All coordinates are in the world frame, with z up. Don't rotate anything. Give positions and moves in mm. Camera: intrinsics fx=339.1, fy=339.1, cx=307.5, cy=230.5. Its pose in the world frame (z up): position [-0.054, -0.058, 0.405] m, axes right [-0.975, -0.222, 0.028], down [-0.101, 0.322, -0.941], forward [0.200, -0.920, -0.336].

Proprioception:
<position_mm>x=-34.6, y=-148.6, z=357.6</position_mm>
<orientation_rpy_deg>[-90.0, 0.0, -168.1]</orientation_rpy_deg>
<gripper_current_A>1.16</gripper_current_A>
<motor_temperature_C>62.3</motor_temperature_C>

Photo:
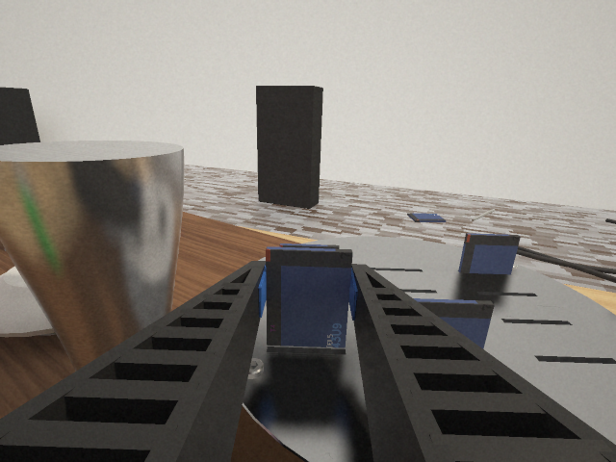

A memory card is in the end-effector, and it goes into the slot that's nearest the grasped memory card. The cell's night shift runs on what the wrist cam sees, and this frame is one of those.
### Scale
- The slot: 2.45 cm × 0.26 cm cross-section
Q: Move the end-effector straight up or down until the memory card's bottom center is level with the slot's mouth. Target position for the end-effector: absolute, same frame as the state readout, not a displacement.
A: x=-34.6, y=-148.6, z=355.5
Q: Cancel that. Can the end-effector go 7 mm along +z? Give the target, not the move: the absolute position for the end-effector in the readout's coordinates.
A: x=-34.6, y=-148.6, z=364.6
